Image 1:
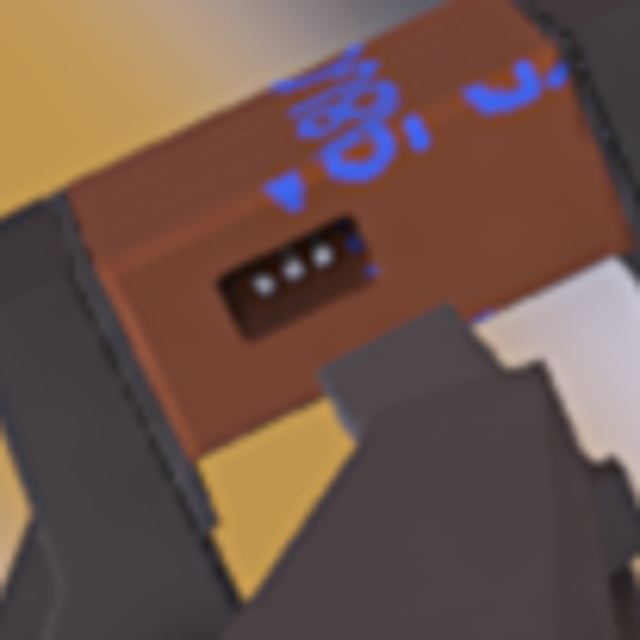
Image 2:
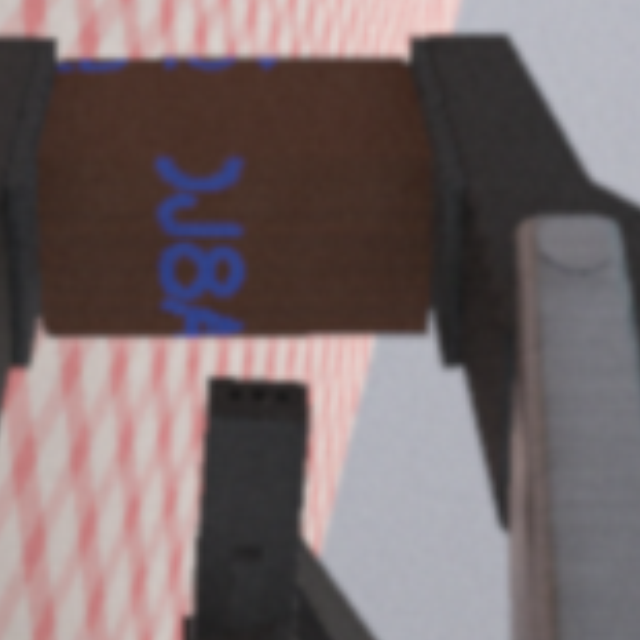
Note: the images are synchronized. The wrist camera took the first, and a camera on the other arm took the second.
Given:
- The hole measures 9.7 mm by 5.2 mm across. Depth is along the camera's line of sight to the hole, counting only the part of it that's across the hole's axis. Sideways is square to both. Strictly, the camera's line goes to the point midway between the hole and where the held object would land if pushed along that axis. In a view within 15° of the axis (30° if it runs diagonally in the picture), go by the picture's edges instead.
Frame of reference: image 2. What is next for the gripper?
Swing the held item's tail end 4 degrees to the right, pivoting on its leading end. Move the held item 2.7 mm to the right and 3.6 mm further from the camera. Then slide it straight in.
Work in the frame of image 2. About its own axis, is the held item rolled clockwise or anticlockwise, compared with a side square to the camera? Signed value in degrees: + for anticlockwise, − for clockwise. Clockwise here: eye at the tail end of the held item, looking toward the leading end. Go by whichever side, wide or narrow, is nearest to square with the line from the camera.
-5
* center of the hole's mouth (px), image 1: (298, 278)
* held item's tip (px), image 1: (394, 364)
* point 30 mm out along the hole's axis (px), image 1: (410, 484)
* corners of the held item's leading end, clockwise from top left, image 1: (313, 368), (447, 297), (475, 360), (342, 430)
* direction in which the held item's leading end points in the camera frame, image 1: [-0.28, -0.23, 0.93]
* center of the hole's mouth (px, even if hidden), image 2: (288, 269)
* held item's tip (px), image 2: (258, 396)
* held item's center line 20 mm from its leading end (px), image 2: (243, 594)
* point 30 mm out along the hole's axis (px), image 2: (289, 563)
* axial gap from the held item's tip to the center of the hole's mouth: 9.3 mm
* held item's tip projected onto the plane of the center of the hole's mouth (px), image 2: (258, 299)
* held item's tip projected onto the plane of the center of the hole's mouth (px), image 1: (361, 306)
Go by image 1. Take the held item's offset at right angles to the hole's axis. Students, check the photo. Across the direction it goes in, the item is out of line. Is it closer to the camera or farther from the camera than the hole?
Farther
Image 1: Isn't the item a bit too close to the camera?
No
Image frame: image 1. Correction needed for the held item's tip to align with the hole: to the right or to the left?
left
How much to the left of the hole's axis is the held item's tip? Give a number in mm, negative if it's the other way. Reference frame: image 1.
-2.5
